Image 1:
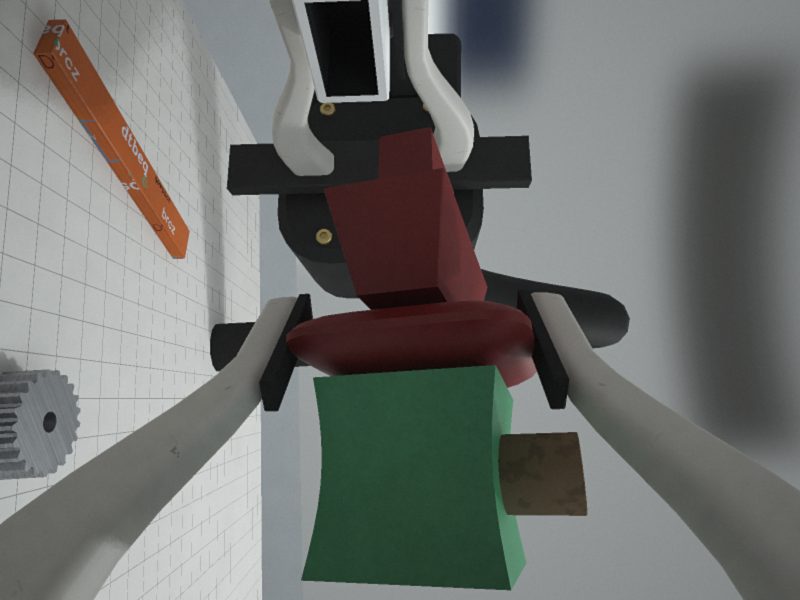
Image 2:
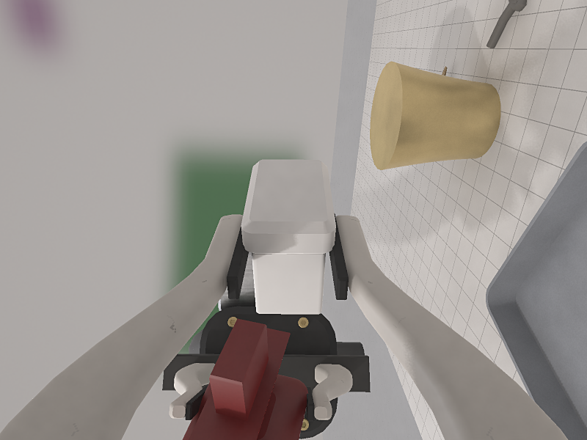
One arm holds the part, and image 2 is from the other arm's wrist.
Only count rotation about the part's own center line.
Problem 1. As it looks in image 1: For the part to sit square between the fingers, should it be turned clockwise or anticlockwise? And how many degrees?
Clockwise, 14°
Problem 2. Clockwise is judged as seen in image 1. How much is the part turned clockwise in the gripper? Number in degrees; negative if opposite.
-14
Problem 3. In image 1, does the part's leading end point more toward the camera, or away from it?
Away
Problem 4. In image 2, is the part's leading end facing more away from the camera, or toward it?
Toward
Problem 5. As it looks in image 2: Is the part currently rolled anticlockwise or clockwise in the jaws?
Clockwise
